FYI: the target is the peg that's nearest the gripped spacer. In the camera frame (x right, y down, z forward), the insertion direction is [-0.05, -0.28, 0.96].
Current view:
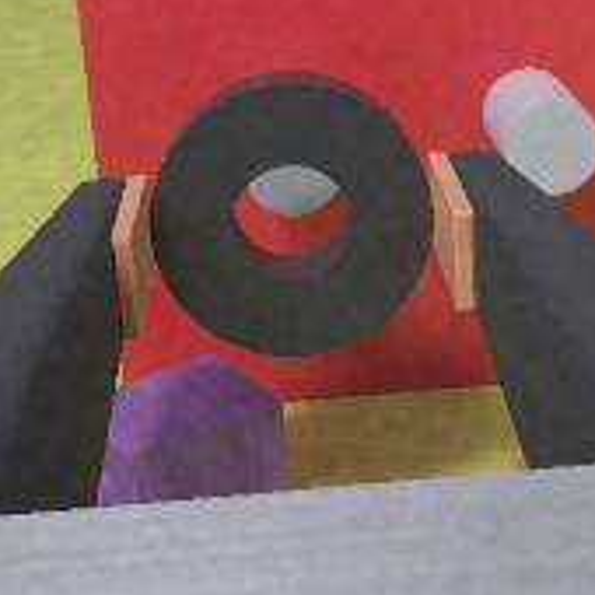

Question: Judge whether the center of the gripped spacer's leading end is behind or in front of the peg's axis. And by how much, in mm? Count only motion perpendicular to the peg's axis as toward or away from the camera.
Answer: in front, 1 mm
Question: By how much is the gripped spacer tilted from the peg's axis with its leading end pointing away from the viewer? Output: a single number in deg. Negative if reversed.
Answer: 4
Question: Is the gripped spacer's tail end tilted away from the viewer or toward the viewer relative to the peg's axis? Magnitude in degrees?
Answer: toward, 4°
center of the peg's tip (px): (293, 168)
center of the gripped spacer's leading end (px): (290, 201)
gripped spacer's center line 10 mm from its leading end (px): (292, 222)
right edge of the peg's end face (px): (342, 164)
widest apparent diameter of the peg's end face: 98 px
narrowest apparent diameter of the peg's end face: 93 px
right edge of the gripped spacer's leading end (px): (424, 190)
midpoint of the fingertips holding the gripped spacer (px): (291, 208)
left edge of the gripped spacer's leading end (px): (156, 213)
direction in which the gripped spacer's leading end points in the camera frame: [-0.05, -0.22, 0.98]
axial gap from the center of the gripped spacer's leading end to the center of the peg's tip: 16 mm
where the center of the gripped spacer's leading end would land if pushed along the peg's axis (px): (287, 165)
